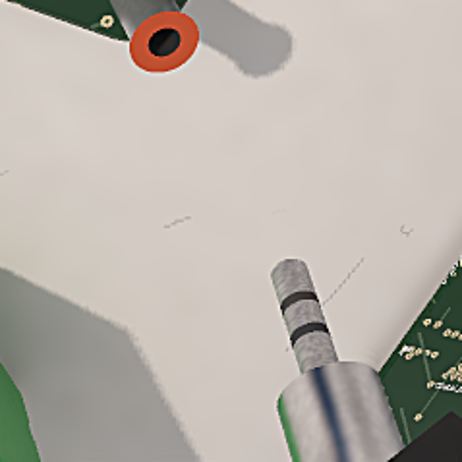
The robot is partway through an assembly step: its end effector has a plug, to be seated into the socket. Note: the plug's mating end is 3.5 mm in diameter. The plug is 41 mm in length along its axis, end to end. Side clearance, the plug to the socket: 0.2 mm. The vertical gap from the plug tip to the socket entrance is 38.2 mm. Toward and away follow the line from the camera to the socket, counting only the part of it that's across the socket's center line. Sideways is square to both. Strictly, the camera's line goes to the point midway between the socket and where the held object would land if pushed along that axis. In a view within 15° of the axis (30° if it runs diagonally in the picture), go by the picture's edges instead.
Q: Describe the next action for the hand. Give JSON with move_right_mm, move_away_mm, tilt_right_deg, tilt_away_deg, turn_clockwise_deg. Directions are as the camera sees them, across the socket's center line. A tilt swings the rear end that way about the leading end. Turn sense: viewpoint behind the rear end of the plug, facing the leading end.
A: {"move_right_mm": 0.1, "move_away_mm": -0.7, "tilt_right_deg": 9, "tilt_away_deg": -4, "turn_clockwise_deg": 0}
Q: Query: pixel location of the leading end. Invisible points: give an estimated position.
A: (287, 267)
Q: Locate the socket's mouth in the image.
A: (164, 42)
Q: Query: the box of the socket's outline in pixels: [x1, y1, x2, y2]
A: [148, 27, 180, 56]
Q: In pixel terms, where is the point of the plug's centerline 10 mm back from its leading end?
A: (316, 356)
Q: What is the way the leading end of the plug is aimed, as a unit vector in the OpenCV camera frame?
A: [-0.24, -0.61, 0.76]
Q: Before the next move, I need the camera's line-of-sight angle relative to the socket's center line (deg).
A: 38°
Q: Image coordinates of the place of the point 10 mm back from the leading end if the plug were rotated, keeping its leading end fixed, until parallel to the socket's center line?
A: (329, 343)
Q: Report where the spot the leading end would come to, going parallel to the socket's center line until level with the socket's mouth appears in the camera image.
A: (165, 46)
